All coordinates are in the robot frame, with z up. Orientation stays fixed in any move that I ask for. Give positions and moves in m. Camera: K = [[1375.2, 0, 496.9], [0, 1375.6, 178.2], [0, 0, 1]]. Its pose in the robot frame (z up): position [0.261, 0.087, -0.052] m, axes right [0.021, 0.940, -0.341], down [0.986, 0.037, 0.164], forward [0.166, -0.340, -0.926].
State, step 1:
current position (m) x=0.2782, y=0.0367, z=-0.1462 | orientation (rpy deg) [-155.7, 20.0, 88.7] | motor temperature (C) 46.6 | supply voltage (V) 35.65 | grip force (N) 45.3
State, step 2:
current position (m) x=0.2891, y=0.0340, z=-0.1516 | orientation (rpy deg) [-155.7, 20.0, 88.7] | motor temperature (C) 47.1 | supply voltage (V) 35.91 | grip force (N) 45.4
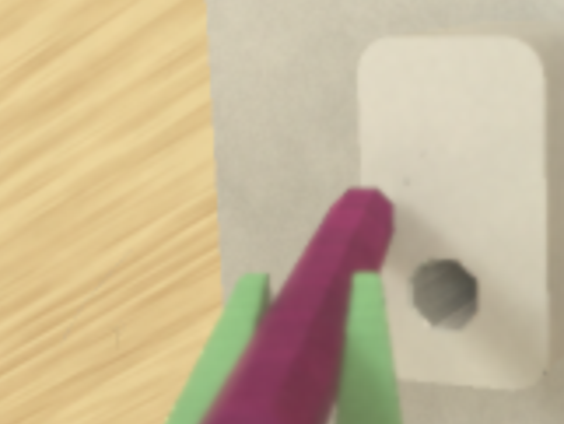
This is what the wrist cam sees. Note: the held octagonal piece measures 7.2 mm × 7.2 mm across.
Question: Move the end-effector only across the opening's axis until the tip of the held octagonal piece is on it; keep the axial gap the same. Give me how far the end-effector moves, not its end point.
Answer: x=0.0097, y=0.0081, z=0.0000
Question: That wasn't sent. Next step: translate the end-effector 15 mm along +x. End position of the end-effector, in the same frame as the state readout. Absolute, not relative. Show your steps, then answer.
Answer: Now at x=0.2891, y=0.0340, z=-0.1516
Move by x=0.0150, y=0.0000, z=0.0000
x: 0.2891 + 0.0150 = 0.3041
y: 0.0340 + 0.0000 = 0.0340
z: -0.1516 + 0.0000 = -0.1516
=> x=0.3041, y=0.0340, z=-0.1516
